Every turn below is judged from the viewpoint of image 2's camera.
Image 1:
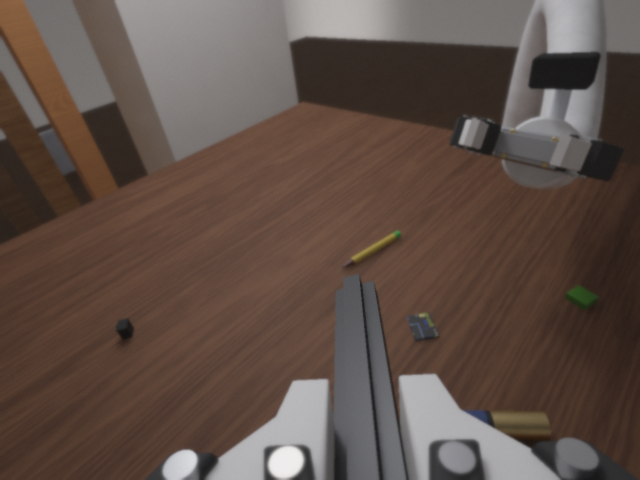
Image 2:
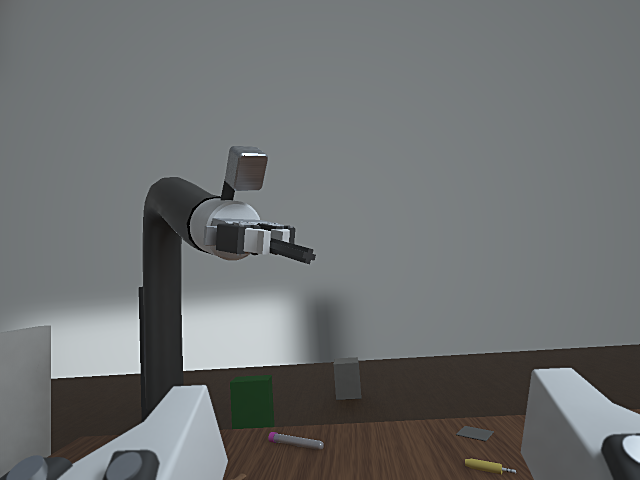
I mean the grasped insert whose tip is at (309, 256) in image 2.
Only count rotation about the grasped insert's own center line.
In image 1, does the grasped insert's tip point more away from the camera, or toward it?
away
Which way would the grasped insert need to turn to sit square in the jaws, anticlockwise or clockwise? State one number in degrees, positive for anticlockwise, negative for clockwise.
12
